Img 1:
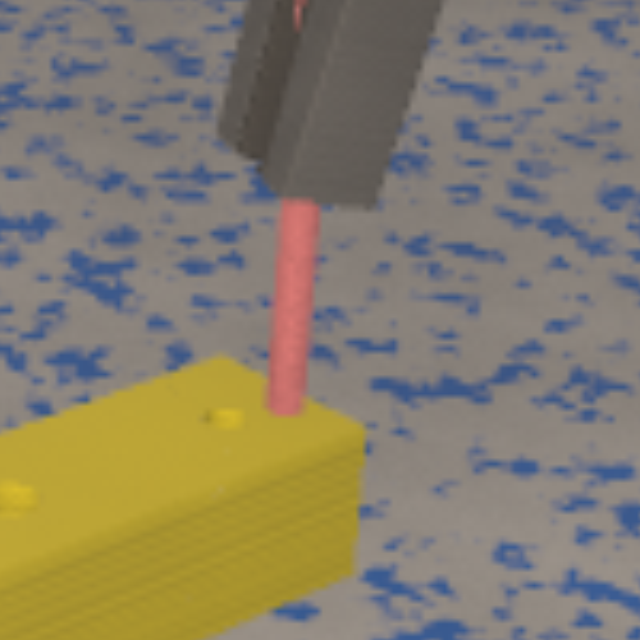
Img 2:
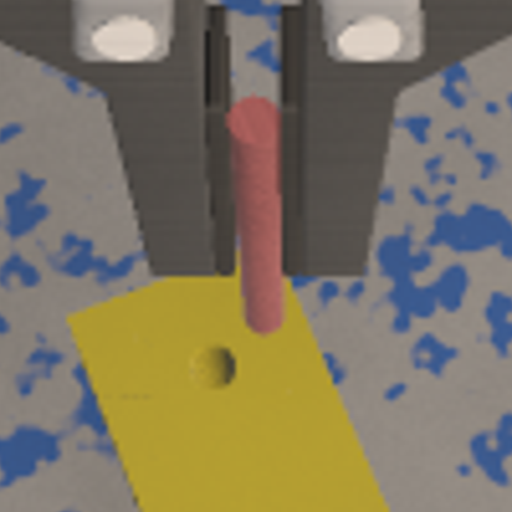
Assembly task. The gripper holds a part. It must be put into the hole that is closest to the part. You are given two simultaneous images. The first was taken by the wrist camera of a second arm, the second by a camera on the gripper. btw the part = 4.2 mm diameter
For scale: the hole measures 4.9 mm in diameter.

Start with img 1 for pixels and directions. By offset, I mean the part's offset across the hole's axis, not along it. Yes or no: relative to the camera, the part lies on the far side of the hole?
No
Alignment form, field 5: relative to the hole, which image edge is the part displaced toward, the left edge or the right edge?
Right edge
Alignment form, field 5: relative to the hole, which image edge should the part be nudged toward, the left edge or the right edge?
Left edge
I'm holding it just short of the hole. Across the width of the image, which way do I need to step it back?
To the left.
